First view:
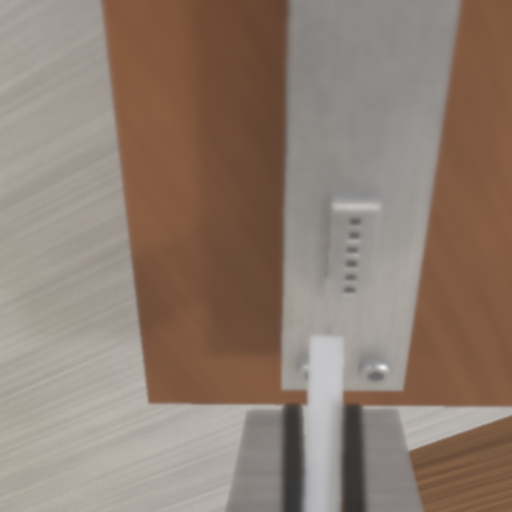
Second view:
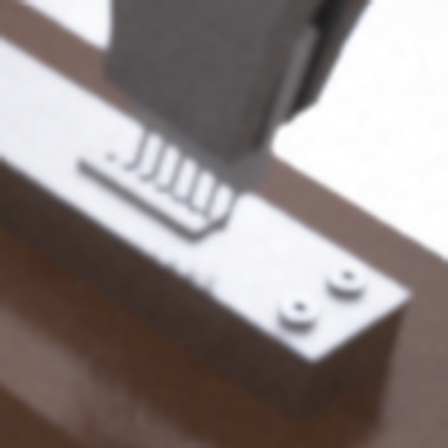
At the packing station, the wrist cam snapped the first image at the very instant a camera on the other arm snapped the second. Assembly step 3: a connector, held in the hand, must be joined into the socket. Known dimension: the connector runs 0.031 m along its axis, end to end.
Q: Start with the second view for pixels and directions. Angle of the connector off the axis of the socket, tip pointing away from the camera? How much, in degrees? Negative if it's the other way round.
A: +7
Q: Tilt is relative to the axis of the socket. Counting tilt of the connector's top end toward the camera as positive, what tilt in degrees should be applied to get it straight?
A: -7°
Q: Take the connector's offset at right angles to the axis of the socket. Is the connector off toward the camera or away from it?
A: toward
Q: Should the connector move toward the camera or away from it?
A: away
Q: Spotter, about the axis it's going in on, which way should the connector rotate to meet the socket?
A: Clockwise
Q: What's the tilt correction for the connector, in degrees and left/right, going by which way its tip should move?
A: 6° right
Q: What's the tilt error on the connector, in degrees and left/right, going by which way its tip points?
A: 6° left
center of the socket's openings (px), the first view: (352, 258)
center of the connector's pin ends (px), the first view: (328, 306)
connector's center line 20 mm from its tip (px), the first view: (324, 477)
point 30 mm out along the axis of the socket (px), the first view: (365, 506)
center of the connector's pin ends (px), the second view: (178, 198)
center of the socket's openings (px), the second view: (152, 183)
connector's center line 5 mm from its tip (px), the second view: (189, 167)
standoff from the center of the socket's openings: 3 mm
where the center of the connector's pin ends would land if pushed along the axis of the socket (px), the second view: (175, 217)
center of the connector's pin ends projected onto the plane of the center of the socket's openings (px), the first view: (328, 288)
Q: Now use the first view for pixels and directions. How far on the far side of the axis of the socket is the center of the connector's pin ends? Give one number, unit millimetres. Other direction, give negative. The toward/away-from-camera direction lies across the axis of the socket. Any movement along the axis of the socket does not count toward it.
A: +6
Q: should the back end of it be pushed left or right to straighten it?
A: right
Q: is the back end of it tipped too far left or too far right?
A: left
